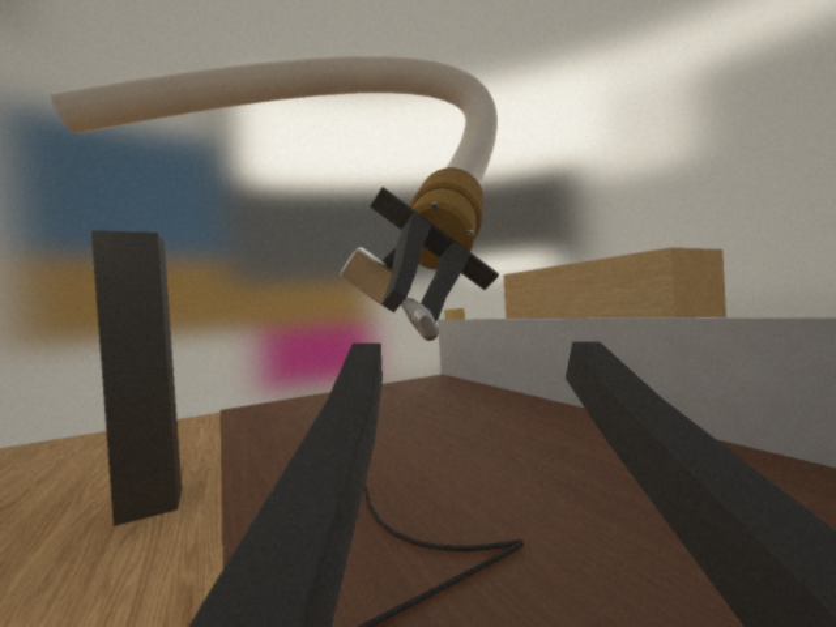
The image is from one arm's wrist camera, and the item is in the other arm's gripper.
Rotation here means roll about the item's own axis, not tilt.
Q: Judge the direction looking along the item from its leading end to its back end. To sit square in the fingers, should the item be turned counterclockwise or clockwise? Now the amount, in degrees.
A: counterclockwise, 29 degrees

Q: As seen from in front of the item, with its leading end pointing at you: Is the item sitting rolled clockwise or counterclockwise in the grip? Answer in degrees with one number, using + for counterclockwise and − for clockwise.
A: -29

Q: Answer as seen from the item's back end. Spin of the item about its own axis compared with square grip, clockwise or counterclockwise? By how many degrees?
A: counterclockwise, 29 degrees

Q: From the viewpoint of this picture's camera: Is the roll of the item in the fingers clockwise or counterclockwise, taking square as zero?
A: clockwise
